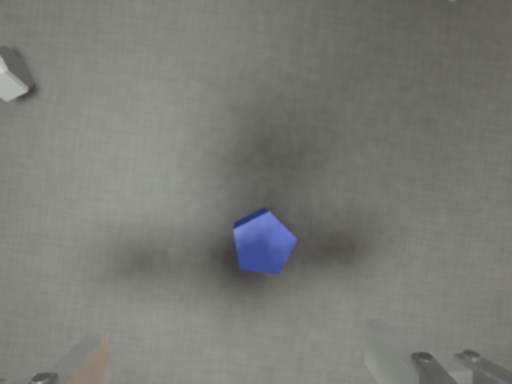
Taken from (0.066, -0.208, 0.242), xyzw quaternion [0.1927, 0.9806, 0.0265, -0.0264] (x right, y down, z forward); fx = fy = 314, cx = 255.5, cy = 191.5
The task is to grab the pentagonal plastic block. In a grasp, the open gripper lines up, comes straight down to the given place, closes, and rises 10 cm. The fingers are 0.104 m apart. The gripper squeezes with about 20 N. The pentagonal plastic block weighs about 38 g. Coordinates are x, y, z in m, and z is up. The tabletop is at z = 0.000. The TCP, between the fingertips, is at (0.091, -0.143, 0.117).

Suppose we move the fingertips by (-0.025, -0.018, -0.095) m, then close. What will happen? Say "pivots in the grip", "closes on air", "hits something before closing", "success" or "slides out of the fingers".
success
